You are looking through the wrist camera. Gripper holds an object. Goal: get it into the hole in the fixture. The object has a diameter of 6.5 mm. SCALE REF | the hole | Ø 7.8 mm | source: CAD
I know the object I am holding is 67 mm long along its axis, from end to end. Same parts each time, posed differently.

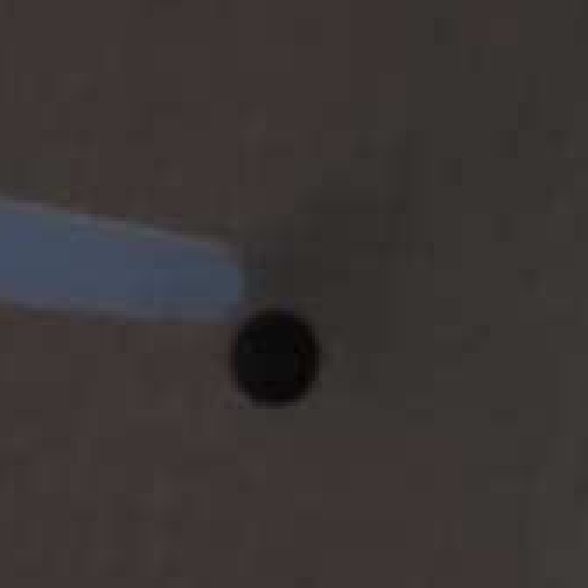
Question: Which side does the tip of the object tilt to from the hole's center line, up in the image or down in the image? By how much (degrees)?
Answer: Down, 1°
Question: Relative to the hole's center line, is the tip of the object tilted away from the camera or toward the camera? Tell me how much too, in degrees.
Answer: Away, 5°
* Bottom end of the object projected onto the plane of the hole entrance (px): [247, 288]

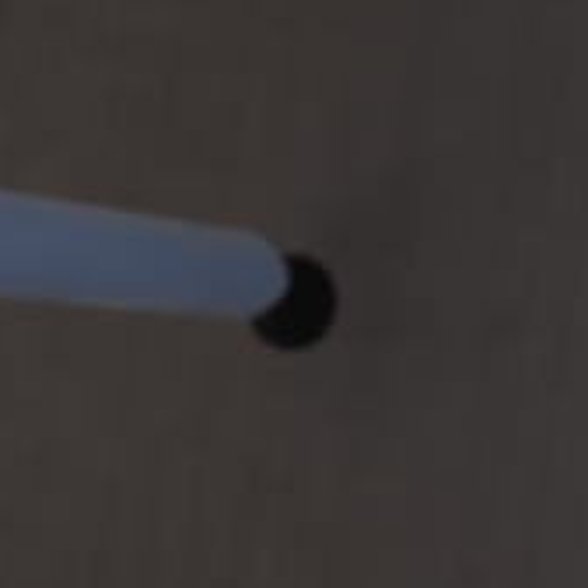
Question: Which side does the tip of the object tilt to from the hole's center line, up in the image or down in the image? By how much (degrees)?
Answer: 0°
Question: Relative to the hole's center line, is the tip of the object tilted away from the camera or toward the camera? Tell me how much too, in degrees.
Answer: 0°
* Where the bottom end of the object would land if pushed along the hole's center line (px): [296, 282]

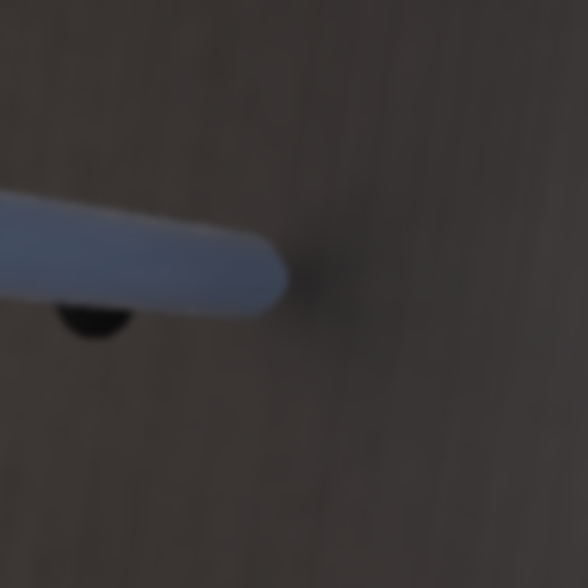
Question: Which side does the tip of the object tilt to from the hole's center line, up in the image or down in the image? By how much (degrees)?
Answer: 0°
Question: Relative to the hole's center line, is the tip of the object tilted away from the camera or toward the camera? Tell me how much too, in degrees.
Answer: 0°
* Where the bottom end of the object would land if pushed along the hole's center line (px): [280, 280]

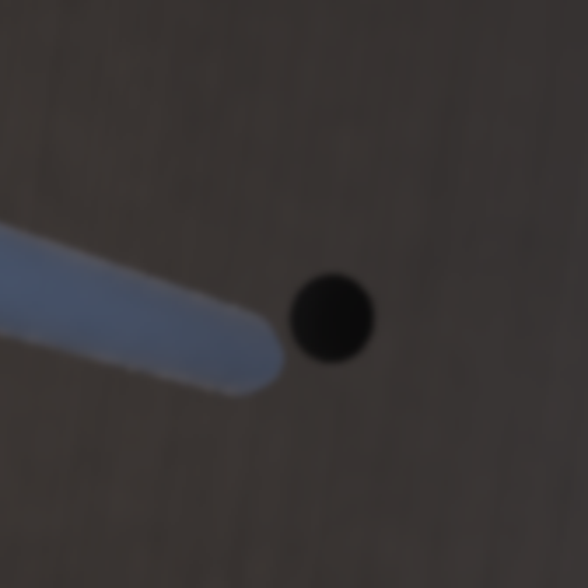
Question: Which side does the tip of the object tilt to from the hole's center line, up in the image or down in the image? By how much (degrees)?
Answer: Down, 6°
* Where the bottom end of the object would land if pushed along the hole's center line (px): [363, 364]

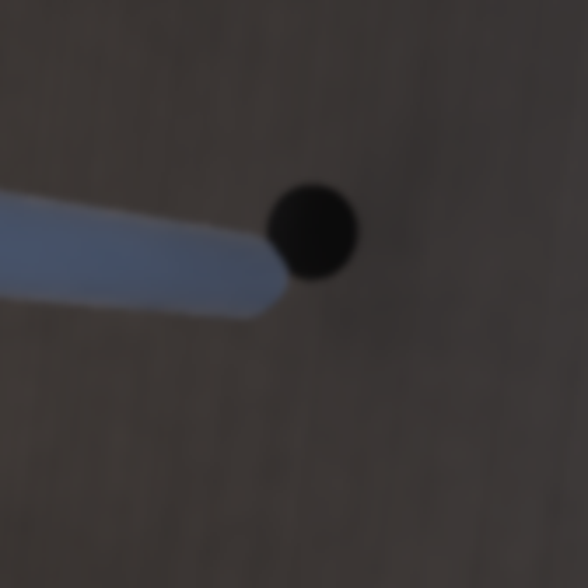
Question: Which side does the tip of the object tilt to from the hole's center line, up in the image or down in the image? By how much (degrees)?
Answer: Down, 3°
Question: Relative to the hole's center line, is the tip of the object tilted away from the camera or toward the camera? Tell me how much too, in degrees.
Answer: Toward, 1°
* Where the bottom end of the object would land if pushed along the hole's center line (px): [301, 277]

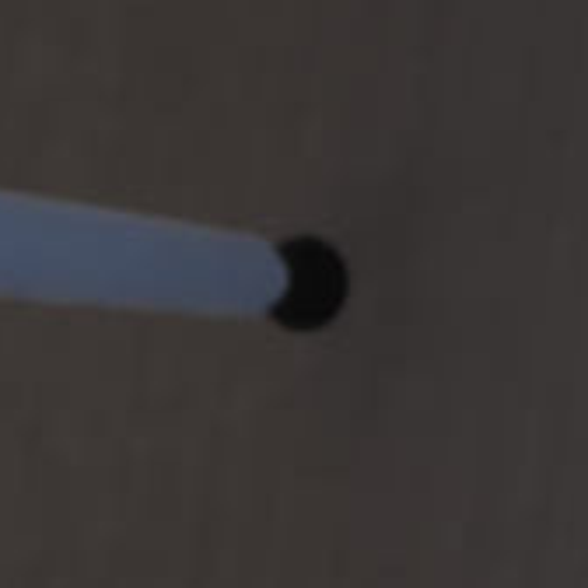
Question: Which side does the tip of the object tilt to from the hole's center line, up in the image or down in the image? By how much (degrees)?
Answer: 0°
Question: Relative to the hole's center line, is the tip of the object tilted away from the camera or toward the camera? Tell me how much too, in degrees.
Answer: 0°
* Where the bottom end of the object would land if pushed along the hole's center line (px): [303, 283]
